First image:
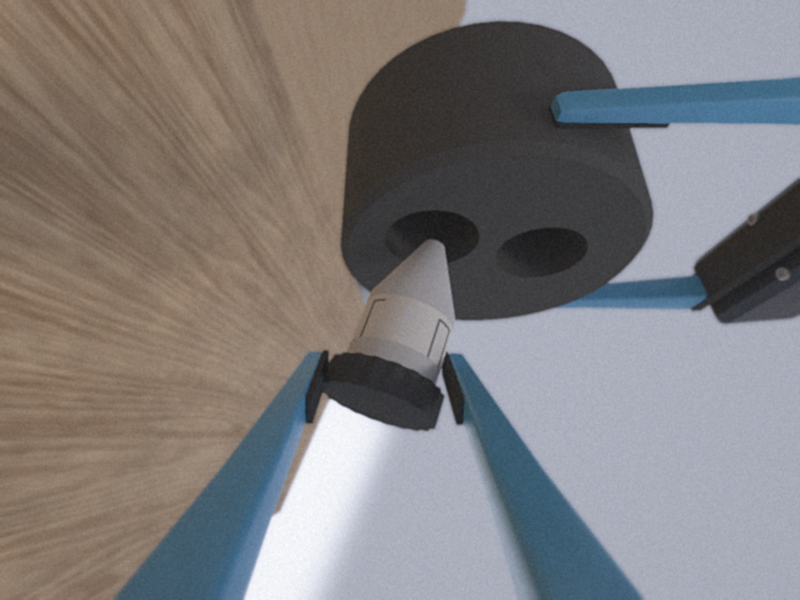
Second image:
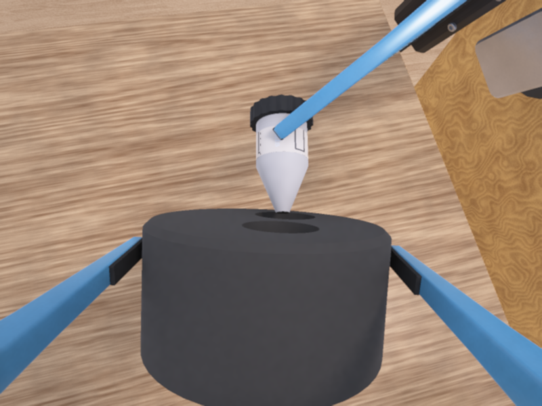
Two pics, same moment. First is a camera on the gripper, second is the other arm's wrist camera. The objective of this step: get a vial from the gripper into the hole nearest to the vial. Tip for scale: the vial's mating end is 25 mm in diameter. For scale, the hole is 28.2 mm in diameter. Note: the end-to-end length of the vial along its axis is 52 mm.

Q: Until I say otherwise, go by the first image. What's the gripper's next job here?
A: Swing the vial's back end 18° right, pivoting on its tip. Shift the vial 1 mm closer to the camera. Then slide it straight in.
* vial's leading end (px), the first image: (434, 246)
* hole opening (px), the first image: (431, 239)
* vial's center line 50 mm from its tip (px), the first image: (379, 402)
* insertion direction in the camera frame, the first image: [0.00, -0.88, 0.47]
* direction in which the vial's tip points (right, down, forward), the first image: [0.31, -0.84, 0.44]
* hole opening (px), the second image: (285, 215)
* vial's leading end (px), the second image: (282, 212)
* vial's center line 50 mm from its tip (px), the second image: (281, 114)
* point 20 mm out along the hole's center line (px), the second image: (287, 172)
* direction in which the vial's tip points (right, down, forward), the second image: [0.01, 0.97, -0.23]
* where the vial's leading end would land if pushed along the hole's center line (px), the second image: (282, 215)
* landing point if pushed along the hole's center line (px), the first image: (434, 242)
